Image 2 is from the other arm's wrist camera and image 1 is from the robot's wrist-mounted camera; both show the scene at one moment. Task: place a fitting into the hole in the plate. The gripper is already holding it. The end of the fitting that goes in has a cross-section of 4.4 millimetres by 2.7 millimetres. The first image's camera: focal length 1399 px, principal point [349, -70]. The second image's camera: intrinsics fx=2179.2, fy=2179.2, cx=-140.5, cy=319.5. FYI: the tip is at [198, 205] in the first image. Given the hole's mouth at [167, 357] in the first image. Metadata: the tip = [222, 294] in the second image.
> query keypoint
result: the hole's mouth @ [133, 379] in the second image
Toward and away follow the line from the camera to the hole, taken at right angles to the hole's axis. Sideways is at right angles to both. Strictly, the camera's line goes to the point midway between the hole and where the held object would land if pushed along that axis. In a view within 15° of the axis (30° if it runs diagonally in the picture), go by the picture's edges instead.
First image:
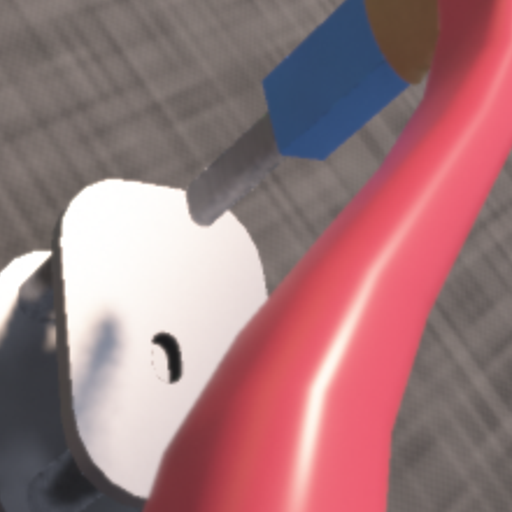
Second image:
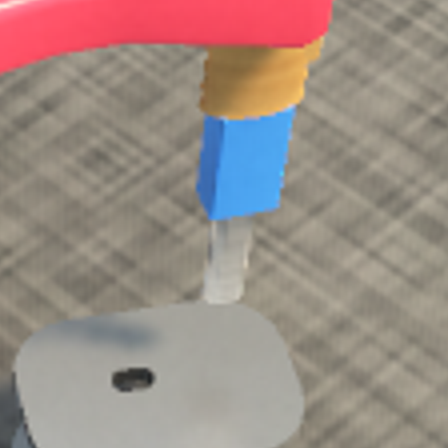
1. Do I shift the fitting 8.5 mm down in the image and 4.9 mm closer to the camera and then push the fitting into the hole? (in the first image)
Not yet. Twist the fitting 4 deg clockwise, as seen from its rear end. Then make that move, and push it straight in.
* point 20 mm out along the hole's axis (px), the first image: [289, 257]
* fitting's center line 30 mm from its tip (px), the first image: [399, 22]
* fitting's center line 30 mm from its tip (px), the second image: [252, 93]
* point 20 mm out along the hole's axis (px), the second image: [145, 259]
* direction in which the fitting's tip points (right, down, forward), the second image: [0.03, 0.64, 0.76]
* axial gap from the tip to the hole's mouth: 10.5 mm
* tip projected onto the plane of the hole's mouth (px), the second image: [213, 355]
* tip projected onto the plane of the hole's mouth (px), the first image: [140, 258]
